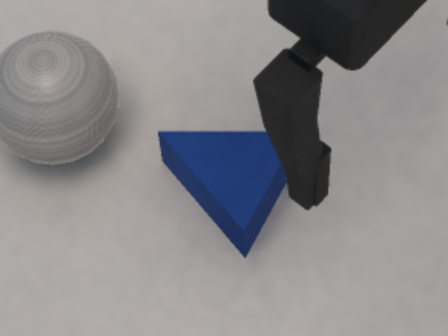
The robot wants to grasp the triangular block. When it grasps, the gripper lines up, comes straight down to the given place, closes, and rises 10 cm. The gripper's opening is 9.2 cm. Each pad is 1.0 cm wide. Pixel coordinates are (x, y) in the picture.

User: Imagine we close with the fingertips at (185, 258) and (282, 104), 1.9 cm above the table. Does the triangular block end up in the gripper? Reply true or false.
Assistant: true
